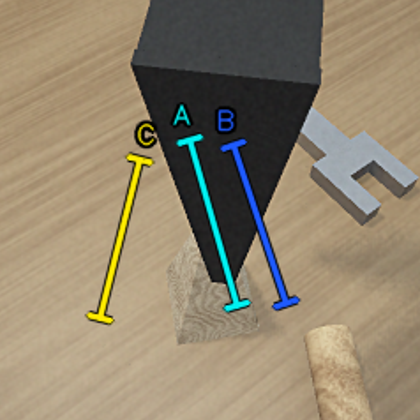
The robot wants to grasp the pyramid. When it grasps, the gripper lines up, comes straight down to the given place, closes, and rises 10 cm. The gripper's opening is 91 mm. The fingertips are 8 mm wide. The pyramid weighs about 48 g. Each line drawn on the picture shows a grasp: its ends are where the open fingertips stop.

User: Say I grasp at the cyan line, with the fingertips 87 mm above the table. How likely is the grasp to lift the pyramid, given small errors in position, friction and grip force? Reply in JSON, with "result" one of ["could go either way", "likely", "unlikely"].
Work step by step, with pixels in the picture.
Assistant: Open fingertips: (189, 140) and (237, 305)
Way in: clear.
The fingers overlap it by 11 mm from their tips.
Width at the pads: 7 mm
Once gripped, the pads press on it about 15° from head-on.
Weight: about 48 g
Center of mass: (211, 281), 0 mm horizontally from the middle of where it's gripped
The pads can hold that.
Answer: {"result": "likely"}
